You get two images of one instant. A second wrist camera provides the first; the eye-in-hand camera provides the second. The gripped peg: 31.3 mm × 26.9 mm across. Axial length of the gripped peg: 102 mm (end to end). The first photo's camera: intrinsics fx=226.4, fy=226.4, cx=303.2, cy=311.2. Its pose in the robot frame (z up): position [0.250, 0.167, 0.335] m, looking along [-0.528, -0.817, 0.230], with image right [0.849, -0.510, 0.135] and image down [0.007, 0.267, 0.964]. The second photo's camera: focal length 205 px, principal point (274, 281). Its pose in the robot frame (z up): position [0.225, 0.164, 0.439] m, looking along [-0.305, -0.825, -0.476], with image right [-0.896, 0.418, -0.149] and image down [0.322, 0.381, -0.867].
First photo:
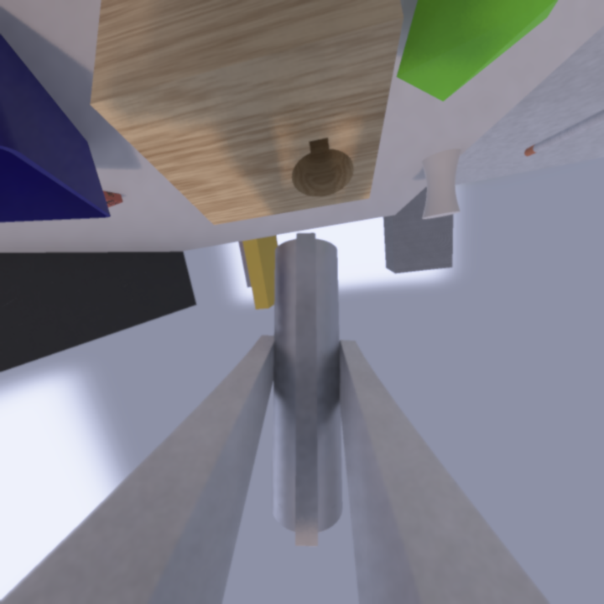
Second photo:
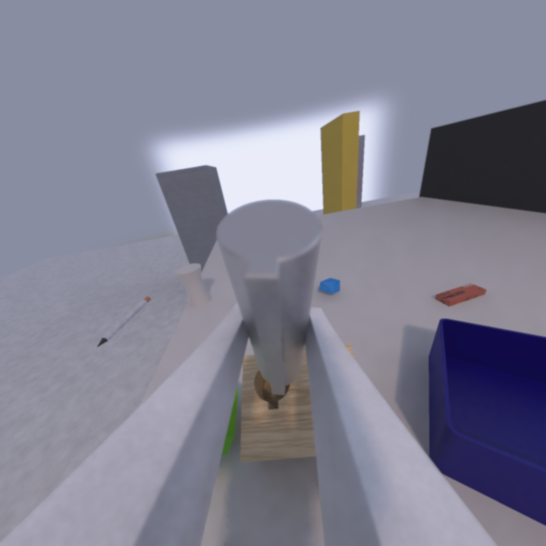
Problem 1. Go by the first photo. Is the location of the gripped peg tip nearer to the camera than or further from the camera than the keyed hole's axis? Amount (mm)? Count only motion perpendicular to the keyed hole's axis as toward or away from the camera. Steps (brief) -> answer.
The first photo: tip at (306, 250), keyed hole at (322, 176)
The second photo: tip at (280, 363), keyed hole at (271, 381)
Let g be the gap along the axis, d the offset away from the first photo's camera, and s the offset to the right in the first photo
s ≈ -10.0 mm
In the first photo it looks 26.6 mm out along the axis: 0.76 g + 0.65 d + 0.04 s = 26.6
In the second photo it looks 5.2 mm out along the axis: 0.24 g + 0.8 d + 0.55 s = 5.2
Solving: g = 32.4 mm, d = 3.7 mm
So: Further, 3.7 mm

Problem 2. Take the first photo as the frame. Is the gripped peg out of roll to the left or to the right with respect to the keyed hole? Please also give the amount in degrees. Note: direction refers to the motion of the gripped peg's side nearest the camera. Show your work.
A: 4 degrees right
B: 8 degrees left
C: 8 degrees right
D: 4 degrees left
Across its tip, its midline runs from (277, 251) to (335, 250)
Matched to the keyed hole, that would run from (278, 252) to (335, 248)
So it's rolled about 8° to the right
So: C

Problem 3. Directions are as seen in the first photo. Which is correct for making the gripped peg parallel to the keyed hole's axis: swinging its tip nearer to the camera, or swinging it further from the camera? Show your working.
If it were straight, the gripped peg would be seen about 65° from end-on
It's seen about 69° from end-on
Its back end leans 69 - 65 = 4° further from the camera, so its tip points nearer to the camera
So: Further

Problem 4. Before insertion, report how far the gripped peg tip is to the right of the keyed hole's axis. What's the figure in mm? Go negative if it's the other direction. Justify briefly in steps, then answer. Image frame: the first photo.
Tip at (306, 250), keyed hole at (322, 176)
Gap along the axis ≈ 32.3 mm
Pushed straight in, it lands at (300, 185)
Its miss has a component of 22.4 px to the left
Scale that way ≈ 2.23 px/mm
Offset = 22.4 / 2.23 = 10.0 mm
So: -10.0
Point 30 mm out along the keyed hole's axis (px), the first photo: (329, 239)
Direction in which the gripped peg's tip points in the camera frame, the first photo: [0.00, -0.99, 0.11]
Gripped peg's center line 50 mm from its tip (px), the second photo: (277, 324)
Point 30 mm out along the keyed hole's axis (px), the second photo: (265, 371)
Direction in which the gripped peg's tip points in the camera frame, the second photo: [0.05, 0.65, 0.76]
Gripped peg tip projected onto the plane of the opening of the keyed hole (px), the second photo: (284, 375)

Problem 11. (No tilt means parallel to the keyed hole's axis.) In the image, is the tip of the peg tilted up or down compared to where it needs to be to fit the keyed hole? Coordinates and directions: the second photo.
down

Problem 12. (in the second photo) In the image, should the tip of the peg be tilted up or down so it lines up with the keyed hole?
up
